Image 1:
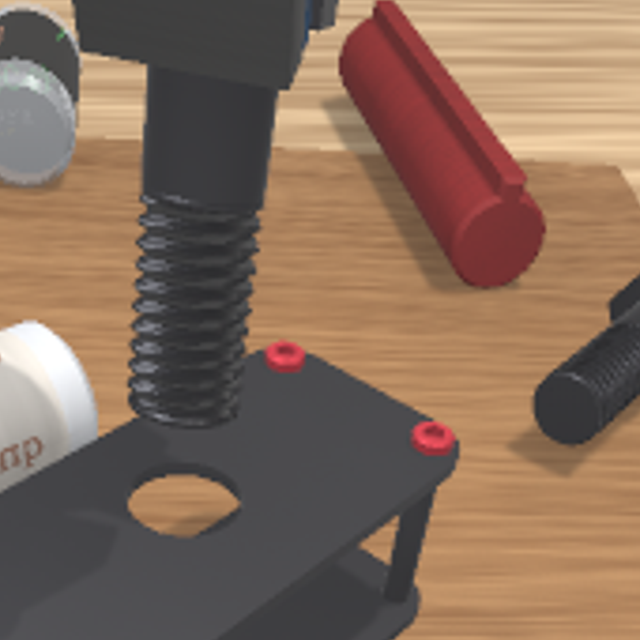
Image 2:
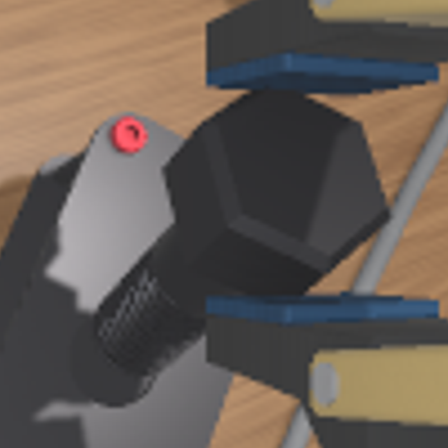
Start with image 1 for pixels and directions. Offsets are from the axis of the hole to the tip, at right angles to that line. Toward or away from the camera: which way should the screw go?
Toward the camera

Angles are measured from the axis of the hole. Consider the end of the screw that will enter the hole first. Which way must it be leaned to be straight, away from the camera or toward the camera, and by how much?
Away from the camera, 14.0°

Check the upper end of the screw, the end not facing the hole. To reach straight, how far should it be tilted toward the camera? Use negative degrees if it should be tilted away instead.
14.0°

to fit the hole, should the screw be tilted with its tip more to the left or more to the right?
right

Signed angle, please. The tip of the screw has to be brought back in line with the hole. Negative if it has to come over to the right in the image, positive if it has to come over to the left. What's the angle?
-3.8°
